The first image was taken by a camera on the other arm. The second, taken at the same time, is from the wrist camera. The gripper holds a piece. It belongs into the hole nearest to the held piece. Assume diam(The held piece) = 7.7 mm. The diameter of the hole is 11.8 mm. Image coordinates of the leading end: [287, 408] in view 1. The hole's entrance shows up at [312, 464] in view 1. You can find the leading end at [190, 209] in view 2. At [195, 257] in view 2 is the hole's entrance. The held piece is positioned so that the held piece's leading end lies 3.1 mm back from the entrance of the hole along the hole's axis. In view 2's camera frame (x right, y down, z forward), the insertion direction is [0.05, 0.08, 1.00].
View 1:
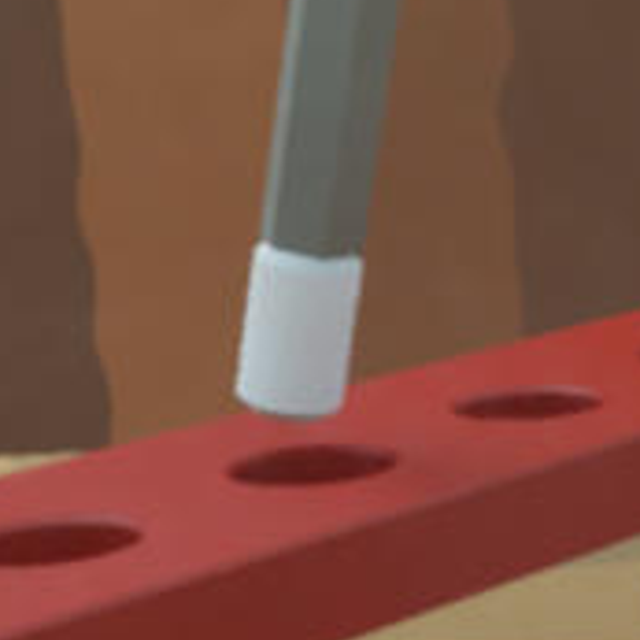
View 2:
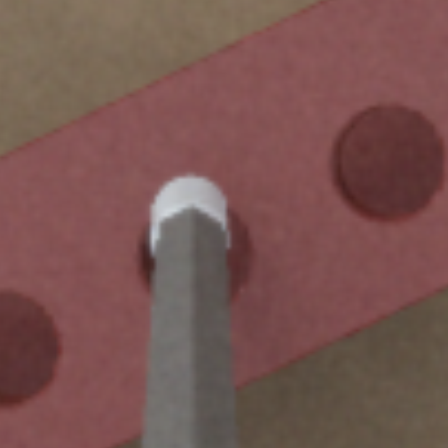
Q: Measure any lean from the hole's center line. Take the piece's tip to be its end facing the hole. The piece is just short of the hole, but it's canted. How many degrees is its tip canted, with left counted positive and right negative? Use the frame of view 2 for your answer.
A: +9.5°
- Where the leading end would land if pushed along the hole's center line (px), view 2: [195, 207]
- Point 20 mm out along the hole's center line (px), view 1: [289, 182]
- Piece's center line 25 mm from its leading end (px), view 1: [335, 69]
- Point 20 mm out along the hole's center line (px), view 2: [160, 276]
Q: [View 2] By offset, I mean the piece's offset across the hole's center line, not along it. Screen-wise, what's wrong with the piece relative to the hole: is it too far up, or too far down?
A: It's too far up on the screen.
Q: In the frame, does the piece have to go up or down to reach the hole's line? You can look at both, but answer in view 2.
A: It has to go down in the frame.
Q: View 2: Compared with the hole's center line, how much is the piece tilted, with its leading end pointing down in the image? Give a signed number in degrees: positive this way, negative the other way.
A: -11.1
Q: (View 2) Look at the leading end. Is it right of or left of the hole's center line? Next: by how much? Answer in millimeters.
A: Left, 0.1 mm
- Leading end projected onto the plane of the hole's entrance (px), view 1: [291, 450]
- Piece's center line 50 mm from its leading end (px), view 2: [189, 370]
